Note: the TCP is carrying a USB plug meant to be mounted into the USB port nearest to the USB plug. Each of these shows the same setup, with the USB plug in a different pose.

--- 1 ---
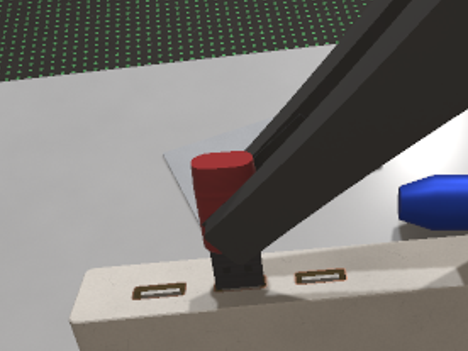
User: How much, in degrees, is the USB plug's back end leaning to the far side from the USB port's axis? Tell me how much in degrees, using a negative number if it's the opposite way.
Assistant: 0
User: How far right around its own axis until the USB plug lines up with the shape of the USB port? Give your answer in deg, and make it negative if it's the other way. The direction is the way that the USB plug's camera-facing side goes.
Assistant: 0
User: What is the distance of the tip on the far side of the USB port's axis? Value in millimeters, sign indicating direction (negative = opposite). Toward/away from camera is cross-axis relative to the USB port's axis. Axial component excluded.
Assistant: 0
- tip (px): [240, 283]
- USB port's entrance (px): [240, 283]
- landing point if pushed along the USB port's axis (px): [240, 283]

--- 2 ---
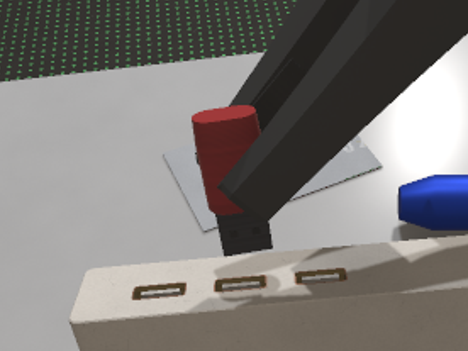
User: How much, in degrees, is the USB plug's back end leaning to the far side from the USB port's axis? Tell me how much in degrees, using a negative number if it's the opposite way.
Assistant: 2
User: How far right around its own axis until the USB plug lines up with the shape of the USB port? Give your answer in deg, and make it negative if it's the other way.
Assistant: -6
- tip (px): [247, 248]
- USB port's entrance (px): [240, 283]
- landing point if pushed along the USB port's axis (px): [252, 282]

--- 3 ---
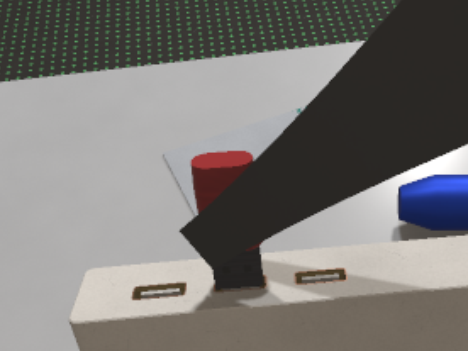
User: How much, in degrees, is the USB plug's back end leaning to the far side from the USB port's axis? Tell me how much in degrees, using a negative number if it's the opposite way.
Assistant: 0
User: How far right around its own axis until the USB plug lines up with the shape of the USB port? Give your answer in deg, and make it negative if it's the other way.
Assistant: 0
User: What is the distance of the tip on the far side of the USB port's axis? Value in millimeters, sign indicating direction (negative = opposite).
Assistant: 0
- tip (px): [239, 283]
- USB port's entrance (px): [240, 283]
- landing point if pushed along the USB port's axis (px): [239, 284]

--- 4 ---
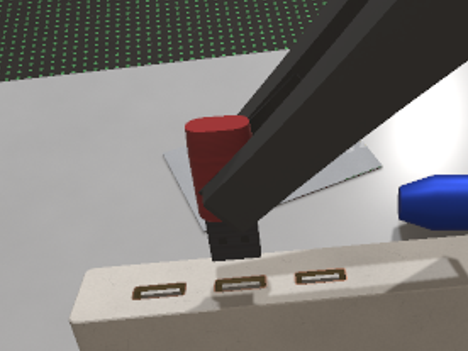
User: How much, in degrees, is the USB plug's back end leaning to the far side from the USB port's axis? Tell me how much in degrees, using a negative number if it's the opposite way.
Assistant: 0
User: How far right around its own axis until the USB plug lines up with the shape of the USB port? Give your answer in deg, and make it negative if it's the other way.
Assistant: 0
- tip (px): [237, 255]
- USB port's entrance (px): [240, 283]
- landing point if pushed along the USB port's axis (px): [241, 283]

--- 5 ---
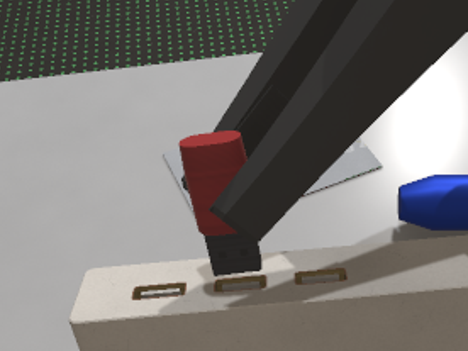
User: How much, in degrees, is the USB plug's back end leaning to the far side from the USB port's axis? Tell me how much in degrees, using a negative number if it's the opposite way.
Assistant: 5
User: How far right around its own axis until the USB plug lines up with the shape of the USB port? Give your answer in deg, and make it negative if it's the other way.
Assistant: 3
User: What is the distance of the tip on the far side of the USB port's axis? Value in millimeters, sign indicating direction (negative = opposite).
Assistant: 0
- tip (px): [238, 269]
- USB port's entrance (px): [240, 283]
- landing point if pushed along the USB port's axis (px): [240, 283]

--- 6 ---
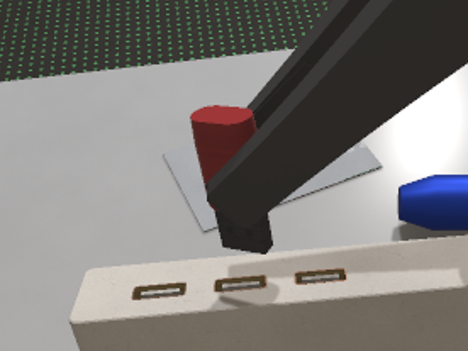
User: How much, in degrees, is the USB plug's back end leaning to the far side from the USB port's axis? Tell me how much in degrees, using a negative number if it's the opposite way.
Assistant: -2
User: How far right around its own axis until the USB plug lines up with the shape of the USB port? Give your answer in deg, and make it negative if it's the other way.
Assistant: 28
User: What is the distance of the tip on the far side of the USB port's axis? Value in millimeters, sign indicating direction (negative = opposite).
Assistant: -1
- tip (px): [248, 246]
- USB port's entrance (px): [240, 283]
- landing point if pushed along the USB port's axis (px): [253, 283]

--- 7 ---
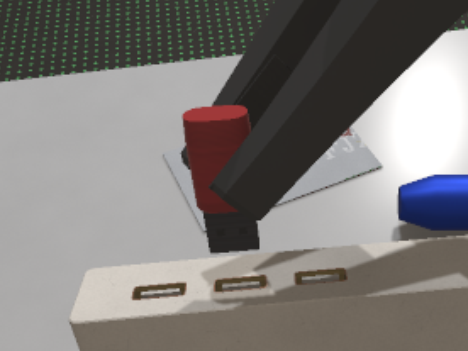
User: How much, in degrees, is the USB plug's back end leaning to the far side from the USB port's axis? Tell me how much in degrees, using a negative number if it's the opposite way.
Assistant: 0
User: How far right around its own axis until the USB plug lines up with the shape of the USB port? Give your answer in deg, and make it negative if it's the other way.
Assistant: 0
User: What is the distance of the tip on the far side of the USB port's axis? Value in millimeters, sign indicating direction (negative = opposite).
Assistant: 0
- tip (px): [235, 247]
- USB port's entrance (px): [240, 283]
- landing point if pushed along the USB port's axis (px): [240, 283]

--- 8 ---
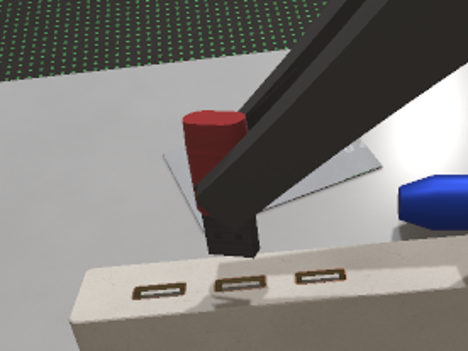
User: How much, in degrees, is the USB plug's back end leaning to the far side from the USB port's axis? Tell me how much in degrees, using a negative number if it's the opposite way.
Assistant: 2
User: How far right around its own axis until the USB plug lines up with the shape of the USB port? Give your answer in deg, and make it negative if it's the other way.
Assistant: 19
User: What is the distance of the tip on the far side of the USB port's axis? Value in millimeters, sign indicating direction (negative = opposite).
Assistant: 0
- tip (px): [234, 252]
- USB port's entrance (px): [240, 283]
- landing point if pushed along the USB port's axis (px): [239, 284]
